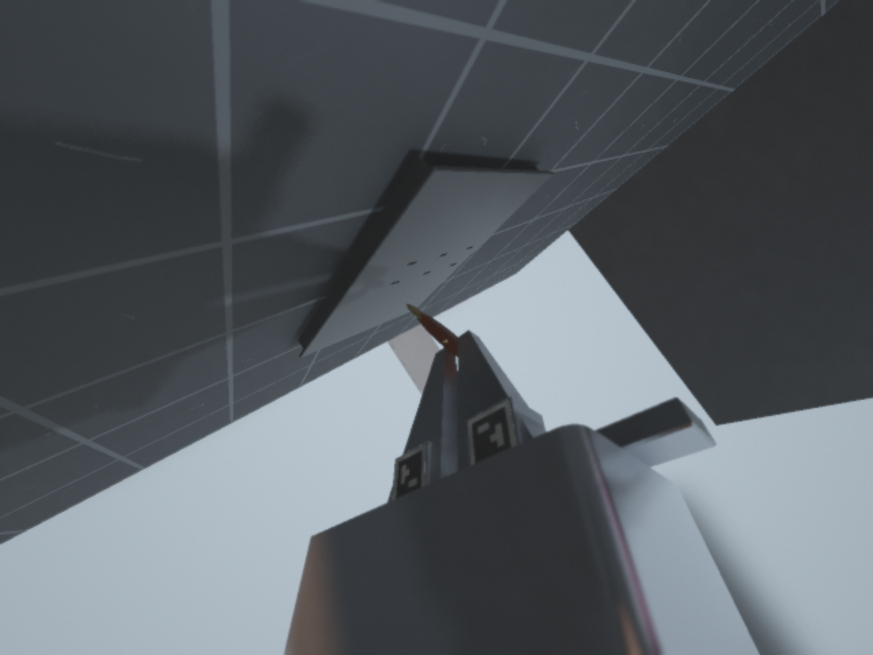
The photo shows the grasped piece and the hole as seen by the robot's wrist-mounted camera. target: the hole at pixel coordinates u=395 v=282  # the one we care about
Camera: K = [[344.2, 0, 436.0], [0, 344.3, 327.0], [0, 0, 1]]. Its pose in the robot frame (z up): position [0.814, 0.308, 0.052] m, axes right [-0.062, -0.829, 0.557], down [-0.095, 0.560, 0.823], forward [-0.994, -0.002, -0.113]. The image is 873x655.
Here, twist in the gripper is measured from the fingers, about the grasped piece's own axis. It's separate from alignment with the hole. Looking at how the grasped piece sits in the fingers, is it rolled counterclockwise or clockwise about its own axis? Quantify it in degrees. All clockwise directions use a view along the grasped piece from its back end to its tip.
Hard to tell from this view: probably between 31° clockwise and 24° counterclockwise. I'd look again from closer, or from another side.
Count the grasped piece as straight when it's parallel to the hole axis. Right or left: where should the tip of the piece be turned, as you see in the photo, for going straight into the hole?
right
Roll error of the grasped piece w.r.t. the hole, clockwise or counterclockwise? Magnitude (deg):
Hard to tell from this view: probably between 30° clockwise and 25° counterclockwise. A closer look or another angle would help.
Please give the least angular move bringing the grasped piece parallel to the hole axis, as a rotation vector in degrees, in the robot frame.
[-14, -15, 0]
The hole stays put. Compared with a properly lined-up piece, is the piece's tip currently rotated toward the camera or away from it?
The tip is rotated 15° away from the camera.
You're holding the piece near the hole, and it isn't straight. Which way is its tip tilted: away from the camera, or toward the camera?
away
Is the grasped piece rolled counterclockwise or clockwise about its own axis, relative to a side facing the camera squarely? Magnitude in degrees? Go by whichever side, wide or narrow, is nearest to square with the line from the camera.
Hard to tell from this view: probably between 31° clockwise and 24° counterclockwise. I'd look again from closer, or from another side.
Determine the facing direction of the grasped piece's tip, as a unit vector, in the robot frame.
[-0.25, 0.24, -0.94]
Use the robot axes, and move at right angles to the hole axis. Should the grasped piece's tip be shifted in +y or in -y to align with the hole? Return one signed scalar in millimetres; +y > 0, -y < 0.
0
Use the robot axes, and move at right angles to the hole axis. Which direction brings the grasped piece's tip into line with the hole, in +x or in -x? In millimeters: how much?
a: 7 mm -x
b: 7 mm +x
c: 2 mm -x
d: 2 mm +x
a
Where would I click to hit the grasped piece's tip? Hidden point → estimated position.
(408, 304)
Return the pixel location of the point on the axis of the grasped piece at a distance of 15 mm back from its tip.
(432, 326)
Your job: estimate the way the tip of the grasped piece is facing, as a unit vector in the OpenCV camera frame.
[-0.71, -0.61, 0.35]
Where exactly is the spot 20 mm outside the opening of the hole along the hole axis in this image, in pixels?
(419, 319)
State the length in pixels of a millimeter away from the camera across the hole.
0.6
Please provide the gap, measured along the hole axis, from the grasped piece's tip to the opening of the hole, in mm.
13
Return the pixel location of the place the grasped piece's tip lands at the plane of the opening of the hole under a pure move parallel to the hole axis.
(391, 279)
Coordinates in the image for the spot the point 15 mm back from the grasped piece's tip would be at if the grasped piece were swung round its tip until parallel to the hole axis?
(427, 333)
